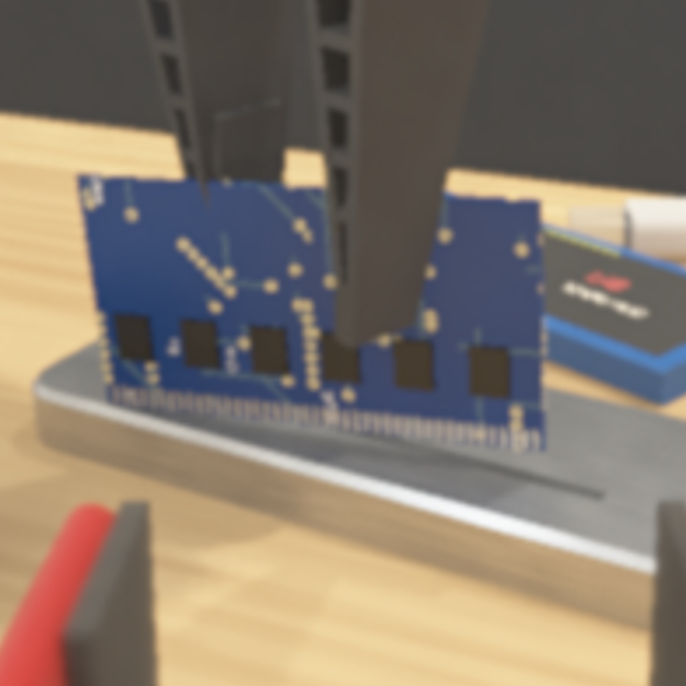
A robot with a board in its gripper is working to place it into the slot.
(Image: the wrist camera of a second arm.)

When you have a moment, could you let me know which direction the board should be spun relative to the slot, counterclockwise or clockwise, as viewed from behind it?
Clockwise
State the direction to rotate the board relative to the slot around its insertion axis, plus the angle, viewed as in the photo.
clockwise, 10°
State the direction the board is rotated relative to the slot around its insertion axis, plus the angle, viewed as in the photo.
counterclockwise, 10°
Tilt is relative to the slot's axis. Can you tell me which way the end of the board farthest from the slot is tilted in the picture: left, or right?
Left
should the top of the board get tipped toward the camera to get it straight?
yes
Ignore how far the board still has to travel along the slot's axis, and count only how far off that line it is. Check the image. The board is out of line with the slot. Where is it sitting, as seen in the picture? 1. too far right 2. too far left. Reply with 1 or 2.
2
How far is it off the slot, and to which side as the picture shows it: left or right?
12.1 mm to the left
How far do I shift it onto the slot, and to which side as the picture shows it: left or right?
12.1 mm to the right
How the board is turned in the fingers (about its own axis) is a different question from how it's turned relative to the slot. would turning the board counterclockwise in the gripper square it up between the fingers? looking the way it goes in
no
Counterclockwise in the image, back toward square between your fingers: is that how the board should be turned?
No
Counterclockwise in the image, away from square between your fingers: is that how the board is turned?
Yes
